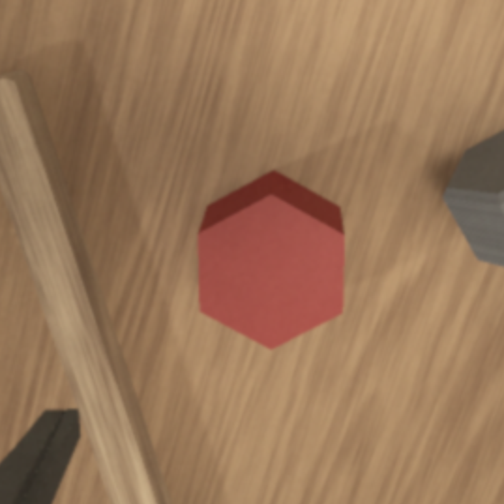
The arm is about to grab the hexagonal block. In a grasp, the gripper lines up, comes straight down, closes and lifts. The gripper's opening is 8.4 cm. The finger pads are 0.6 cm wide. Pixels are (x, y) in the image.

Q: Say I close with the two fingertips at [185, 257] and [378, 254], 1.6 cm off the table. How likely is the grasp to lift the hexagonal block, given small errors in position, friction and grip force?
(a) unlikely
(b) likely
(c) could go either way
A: b
